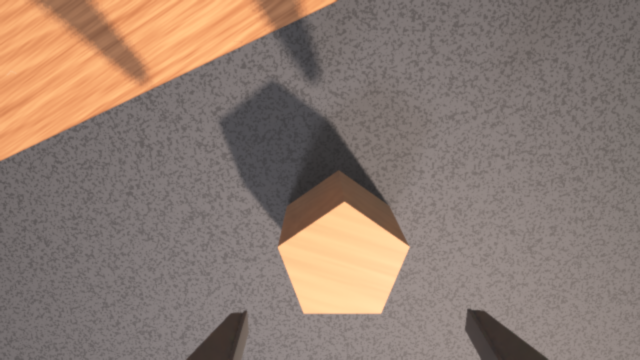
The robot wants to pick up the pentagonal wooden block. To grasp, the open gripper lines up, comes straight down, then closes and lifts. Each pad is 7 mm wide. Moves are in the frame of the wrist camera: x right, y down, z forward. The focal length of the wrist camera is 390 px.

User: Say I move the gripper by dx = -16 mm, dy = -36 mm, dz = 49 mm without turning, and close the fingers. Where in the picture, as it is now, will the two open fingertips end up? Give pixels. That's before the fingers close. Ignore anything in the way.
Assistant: [231, 190] and [382, 189]

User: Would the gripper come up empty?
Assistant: Yes.
